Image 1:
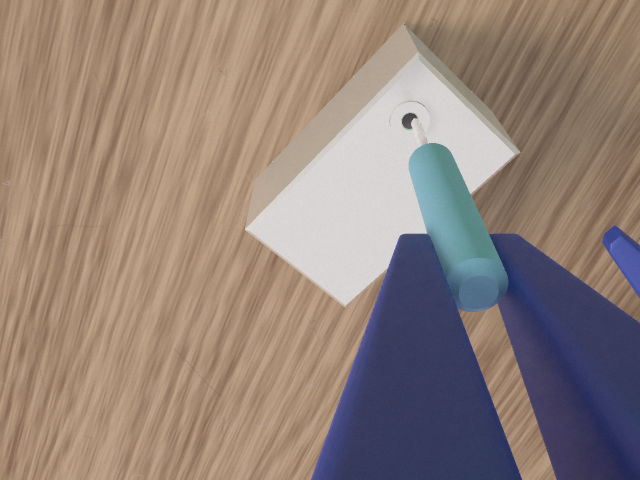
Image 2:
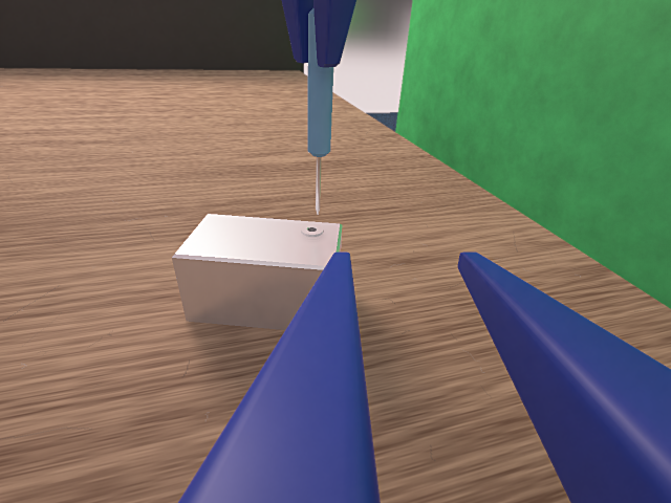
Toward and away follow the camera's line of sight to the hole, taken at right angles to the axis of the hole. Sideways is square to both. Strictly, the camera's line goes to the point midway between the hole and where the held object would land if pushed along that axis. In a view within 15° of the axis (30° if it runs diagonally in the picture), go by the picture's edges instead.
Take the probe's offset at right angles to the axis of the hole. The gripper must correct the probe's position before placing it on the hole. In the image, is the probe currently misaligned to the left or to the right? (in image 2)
To the right
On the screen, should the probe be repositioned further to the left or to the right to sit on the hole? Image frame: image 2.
It should be repositioned further to the left.
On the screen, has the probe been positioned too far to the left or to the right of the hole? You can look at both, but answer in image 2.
It has been positioned too far to the right.
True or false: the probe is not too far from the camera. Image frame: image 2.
False
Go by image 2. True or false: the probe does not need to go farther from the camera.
True
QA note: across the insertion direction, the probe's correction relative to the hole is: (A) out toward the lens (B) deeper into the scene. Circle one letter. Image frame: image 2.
A
